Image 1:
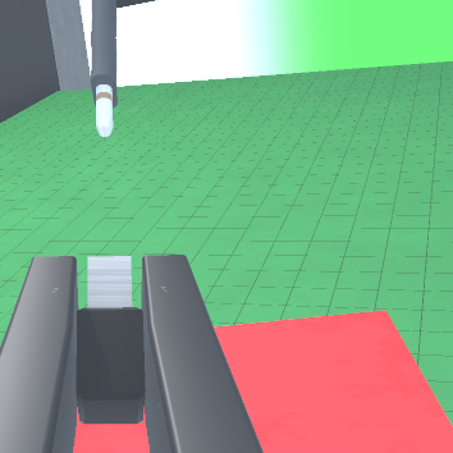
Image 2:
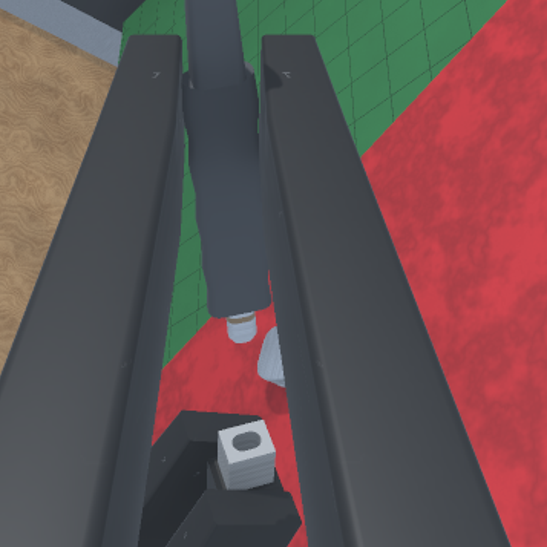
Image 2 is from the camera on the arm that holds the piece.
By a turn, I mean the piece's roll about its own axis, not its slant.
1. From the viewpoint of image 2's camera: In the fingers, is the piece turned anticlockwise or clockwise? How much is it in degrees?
anticlockwise, 11°
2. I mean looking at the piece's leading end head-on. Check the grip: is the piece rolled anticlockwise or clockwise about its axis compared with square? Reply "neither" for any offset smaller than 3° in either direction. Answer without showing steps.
clockwise
